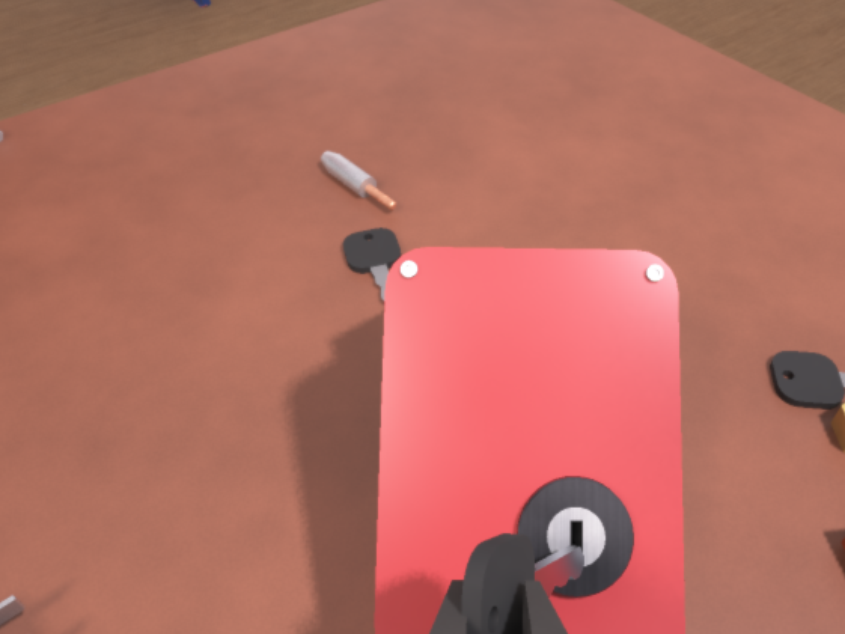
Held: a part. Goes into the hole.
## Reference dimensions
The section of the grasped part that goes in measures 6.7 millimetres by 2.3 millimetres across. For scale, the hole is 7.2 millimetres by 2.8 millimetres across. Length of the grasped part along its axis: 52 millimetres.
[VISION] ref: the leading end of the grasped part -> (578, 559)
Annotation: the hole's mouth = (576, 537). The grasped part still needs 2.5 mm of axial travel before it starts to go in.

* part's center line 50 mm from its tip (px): (477, 622)
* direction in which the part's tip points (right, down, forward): [0.45, 0.14, 0.88]
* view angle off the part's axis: 22°
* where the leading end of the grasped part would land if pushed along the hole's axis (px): (577, 557)
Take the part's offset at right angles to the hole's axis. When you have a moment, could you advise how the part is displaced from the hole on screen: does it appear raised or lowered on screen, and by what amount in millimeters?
Lowered, 4.2 mm
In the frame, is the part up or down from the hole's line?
It's down from the line in the frame.
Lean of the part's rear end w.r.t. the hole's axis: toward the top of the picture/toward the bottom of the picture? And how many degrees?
up, 1°
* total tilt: 26°
